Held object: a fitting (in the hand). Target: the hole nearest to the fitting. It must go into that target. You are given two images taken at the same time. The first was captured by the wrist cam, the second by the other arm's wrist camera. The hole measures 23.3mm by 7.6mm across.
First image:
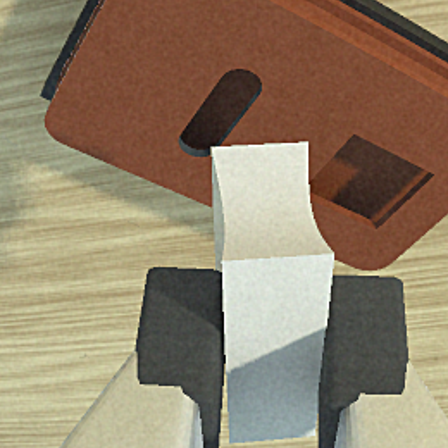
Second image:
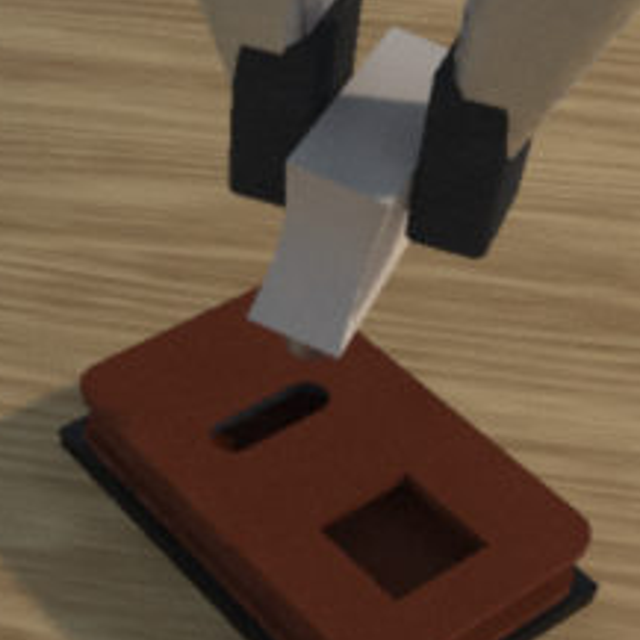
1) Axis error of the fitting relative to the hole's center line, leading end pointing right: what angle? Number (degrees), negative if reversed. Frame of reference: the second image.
-9
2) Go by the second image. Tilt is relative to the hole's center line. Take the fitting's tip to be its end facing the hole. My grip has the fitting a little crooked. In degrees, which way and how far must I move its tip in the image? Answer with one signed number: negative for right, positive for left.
-9°
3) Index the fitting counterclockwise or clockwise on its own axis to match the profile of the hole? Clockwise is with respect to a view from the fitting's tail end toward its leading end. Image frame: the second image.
Clockwise
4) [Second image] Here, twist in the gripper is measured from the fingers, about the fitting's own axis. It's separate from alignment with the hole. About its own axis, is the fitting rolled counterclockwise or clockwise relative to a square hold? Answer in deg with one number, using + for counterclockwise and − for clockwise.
0
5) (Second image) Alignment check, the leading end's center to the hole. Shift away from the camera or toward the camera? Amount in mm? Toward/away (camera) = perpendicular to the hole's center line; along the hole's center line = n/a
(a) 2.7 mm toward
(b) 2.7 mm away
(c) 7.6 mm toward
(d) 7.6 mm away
b
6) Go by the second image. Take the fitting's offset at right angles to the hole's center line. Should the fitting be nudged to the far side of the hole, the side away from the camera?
Yes
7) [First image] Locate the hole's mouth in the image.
(218, 115)
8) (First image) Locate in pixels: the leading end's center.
(252, 207)
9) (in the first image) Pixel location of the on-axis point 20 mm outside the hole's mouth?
(208, 195)
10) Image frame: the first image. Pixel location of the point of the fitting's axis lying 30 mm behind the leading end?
(274, 356)
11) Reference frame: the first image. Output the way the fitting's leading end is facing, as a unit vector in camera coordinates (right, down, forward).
[-0.15, -0.69, 0.70]
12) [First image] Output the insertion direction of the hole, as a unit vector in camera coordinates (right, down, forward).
[0.00, -0.75, 0.66]
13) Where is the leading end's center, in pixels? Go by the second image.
(324, 317)
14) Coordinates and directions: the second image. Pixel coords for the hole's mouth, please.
(270, 416)
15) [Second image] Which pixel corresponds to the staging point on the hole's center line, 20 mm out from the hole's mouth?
(279, 312)
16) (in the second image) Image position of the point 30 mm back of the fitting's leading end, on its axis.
(389, 116)
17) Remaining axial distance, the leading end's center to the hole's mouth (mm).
21.8 mm
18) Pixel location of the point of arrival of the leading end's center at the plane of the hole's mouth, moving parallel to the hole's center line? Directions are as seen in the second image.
(310, 431)
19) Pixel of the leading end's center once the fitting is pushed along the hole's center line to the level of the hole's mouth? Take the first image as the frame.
(259, 119)
